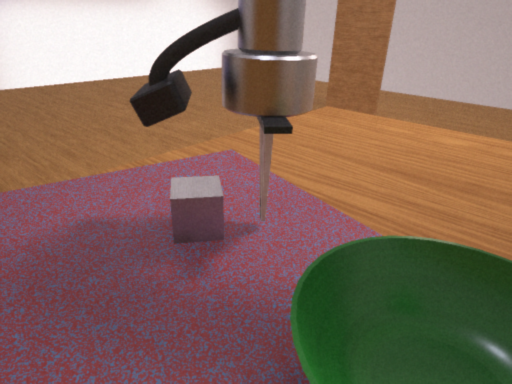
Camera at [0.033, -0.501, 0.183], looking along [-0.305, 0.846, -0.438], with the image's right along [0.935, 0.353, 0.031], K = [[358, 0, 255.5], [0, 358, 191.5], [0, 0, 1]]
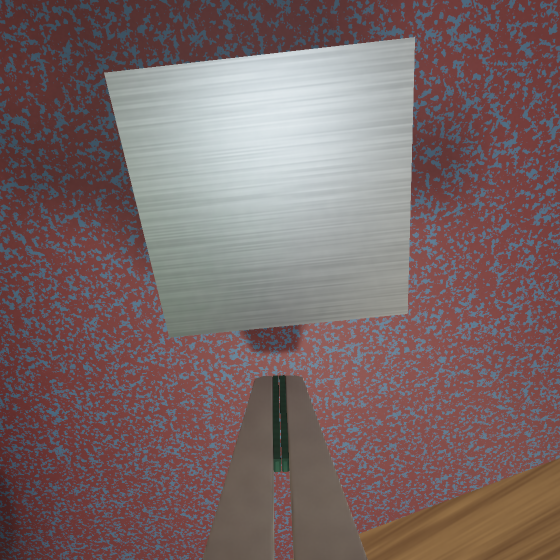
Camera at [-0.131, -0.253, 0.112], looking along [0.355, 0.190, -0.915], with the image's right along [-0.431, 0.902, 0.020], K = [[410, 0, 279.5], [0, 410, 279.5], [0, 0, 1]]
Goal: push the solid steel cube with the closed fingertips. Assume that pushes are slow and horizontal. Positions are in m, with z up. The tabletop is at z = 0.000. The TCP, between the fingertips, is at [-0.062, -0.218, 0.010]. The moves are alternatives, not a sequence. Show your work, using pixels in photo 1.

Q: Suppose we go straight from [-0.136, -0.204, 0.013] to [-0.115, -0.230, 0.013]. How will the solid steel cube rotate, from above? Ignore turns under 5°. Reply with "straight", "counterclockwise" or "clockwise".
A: Center of mass: [197, 208]
Path: [200, 195] to [206, 209]
Looking along the push, its line passes 0.010 m left of the center of mass.
Pushing on the left turns it clockwise.
Answer: clockwise

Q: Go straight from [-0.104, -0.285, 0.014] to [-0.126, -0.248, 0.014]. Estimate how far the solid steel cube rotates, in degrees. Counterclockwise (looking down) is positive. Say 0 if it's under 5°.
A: Center of mass: [197, 208]
Path: [187, 240] to [186, 215]
Looking along the push, its line passes 0.010 m left of the center of mass.
Pushing on the left turns it clockwise.
Answer: -38

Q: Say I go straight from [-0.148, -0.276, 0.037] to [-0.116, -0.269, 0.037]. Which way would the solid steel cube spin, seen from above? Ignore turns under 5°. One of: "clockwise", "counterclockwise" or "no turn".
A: Center of mass: [197, 208]
Path: [147, 201] to [183, 205]
Looking along the push, its line passes 0.023 m right of the center of mass.
Pushing on the right turns it counterclockwise.
Answer: counterclockwise

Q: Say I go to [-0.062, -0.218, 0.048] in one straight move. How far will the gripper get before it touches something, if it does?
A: Path of the gripper's tip: [262, 218] to [263, 182]
Height above the table: 0.010 m to 0.048 m
Nothing is in the way.
Answer: All the way

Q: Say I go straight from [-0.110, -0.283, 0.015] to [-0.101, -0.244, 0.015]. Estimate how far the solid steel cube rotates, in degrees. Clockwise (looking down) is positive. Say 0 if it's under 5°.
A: Center of mass: [197, 208]
Path: [182, 236] to [212, 217]
Looking along the push, its line passes 0.015 m right of the center of mass.
Pushing on the right turns it counterclockwise.
Answer: -23

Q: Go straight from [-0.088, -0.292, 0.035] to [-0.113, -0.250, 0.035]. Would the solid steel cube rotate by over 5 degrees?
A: Center of mass: [197, 208]
Path: [200, 227] to [197, 199]
Looking along the push, its line passes 0.001 m right of the center of mass.
That leaves almost no lever to turn it.
Answer: No.

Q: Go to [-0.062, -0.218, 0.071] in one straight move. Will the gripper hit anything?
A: Path of the gripper's tip: [262, 218] to [264, 158]
Height above the table: 0.010 m to 0.071 m
Nothing is in the way.
Answer: No

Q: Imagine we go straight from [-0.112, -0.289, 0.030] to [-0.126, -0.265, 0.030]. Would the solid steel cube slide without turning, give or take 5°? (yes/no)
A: Center of mass: [197, 208]
Path: [175, 224] to [176, 208]
Looking along the push, its line passes 0.018 m left of the center of mass.
Pushing on the left turns it clockwise.
Answer: no
